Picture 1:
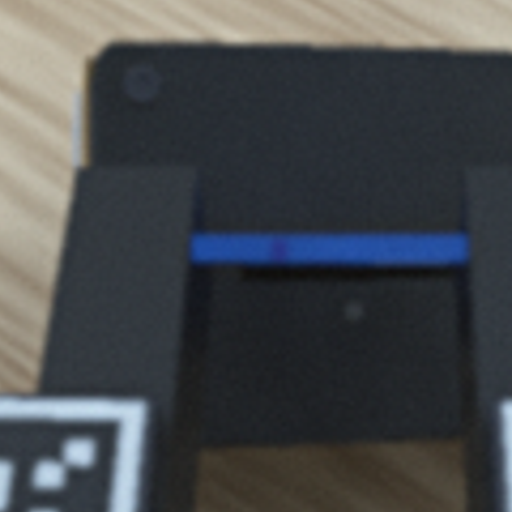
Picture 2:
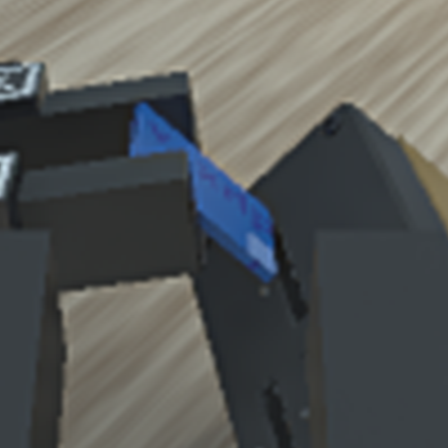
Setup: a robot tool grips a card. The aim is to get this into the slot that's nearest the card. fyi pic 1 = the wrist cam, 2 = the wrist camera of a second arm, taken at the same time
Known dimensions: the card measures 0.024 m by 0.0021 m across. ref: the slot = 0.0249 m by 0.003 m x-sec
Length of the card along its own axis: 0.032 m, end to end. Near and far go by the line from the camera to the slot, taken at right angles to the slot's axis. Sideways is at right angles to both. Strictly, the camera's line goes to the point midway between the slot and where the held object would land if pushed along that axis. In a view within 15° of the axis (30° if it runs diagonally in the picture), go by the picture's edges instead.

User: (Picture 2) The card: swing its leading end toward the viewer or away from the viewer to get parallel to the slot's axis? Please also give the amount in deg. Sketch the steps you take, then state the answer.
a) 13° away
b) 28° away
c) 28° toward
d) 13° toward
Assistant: If it were straight, the card would be seen about 56° from end-on
It's seen about 69° from end-on
Its tail end leans 69 - 56 = 13° away from the viewer, so its leading end points toward the viewer
Answer: a
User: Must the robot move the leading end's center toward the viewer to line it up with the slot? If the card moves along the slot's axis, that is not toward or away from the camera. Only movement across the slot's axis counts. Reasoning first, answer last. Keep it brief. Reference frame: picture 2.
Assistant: Picture 2: leading end at (268, 246), slot at (284, 273)
Picture 1: leading end at (337, 254), slot at (352, 267)
Let g be the gap along the axis, d the offset away from picture 2's camera, and s the offset downward in picture 2
s ≈ -2.3 mm
In picture 2 it looks 5.0 mm out along the axis: 0.82 g + 0.58 d = 5.0
In picture 1 it looks -1.6 mm out along the axis: 0.22 g - 0.93 d + 0.28 s = -1.6
Solving: g = 4.6 mm, d = 2.1 mm
Answer: Yes
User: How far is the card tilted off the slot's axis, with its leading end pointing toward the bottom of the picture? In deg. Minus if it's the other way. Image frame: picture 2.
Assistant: 4
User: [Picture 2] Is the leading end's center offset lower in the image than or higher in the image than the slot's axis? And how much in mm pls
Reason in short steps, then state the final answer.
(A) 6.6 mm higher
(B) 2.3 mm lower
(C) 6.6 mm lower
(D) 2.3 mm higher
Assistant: Leading end at (268, 246), slot at (284, 273)
Gap along the axis ≈ 4.7 mm
Pushed straight in, it lands at (286, 258)
Its miss has a component of 13.0 px toward the top of the picture
Scale that way ≈ 5.6 px/mm
Offset = 13.0 / 5.6 = 2.3 mm
Answer: D
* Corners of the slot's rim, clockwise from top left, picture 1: (244, 255), (457, 253), (457, 279), (244, 281)
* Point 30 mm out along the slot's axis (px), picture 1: (424, 261)
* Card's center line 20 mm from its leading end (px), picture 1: (332, 251)
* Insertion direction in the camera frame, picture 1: [-0.23, 0.07, 0.97]
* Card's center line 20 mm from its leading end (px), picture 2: (186, 176)
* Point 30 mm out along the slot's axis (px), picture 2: (164, 186)
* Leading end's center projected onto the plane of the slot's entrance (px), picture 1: (328, 255)
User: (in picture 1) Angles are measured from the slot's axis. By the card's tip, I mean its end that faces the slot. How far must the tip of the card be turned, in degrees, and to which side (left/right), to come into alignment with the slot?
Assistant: 13 degrees, left
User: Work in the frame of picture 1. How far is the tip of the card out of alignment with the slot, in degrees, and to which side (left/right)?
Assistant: 13 degrees, right
